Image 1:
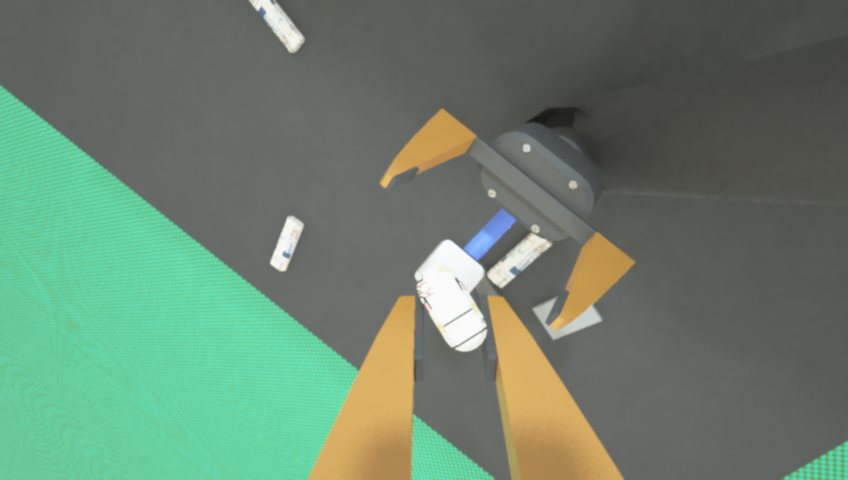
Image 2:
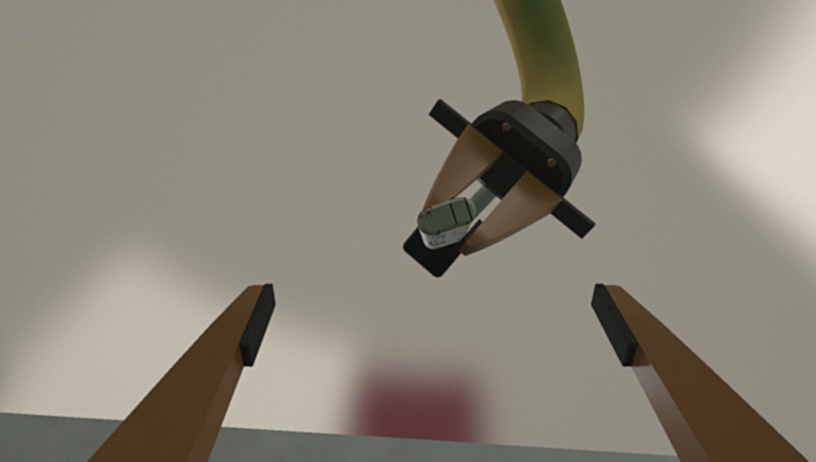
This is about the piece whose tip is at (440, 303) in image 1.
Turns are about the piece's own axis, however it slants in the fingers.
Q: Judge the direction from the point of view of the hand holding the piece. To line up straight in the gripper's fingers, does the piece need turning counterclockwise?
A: No
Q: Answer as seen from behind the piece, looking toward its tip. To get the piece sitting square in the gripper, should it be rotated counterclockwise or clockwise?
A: Clockwise
